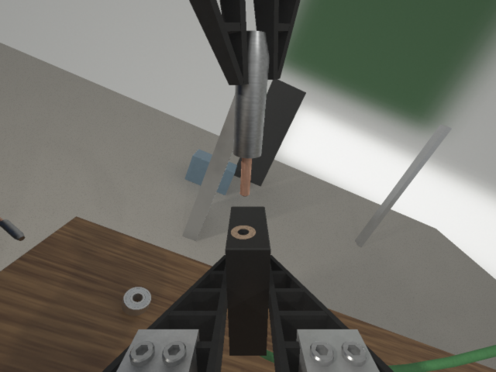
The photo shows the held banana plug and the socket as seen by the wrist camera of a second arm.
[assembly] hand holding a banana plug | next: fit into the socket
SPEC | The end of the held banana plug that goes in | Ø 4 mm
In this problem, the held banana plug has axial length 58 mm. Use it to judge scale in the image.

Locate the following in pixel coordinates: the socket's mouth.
(243, 232)
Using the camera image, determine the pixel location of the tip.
(244, 194)
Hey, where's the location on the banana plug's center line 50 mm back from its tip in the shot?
(252, 60)
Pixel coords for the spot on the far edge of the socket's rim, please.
(243, 228)
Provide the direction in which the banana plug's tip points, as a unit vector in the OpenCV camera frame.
[-0.06, 0.90, 0.44]
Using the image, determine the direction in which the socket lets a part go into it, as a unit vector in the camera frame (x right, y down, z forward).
[0.00, 0.93, 0.37]
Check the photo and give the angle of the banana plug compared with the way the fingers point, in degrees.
8°
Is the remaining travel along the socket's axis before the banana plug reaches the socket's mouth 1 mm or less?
No
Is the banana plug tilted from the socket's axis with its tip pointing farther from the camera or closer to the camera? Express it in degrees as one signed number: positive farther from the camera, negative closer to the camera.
4
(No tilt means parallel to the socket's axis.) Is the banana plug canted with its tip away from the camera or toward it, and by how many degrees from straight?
Tip away from the camera, 4°
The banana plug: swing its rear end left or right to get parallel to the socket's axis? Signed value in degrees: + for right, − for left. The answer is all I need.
-3
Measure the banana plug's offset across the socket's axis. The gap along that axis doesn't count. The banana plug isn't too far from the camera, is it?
Yes, it is.
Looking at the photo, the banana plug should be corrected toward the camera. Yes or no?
Yes
